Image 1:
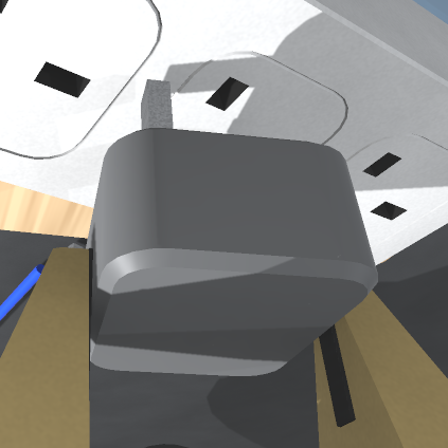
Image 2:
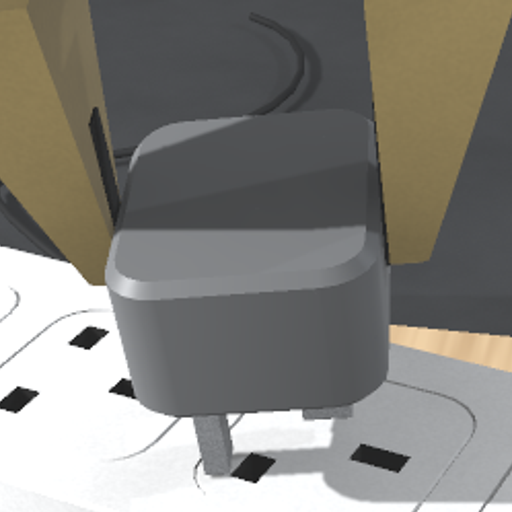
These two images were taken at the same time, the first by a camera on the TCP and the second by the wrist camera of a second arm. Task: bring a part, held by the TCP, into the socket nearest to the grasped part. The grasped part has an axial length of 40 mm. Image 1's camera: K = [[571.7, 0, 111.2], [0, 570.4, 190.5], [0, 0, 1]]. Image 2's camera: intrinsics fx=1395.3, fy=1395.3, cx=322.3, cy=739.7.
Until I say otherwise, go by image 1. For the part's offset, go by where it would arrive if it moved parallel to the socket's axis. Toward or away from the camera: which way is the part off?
Toward the camera
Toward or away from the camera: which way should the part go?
Away from the camera
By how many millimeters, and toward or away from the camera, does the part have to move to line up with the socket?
8.5 mm away from the camera.
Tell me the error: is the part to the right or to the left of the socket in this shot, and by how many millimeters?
To the left, 6.1 millimeters
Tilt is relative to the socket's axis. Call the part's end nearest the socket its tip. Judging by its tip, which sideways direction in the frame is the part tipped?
Right
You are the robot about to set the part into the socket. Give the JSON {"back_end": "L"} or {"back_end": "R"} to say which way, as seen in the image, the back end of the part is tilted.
{"back_end": "L"}
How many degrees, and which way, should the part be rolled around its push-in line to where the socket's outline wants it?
24° clockwise.
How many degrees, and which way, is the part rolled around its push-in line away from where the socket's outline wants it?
24° counterclockwise.
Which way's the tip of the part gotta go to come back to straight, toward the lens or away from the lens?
Away
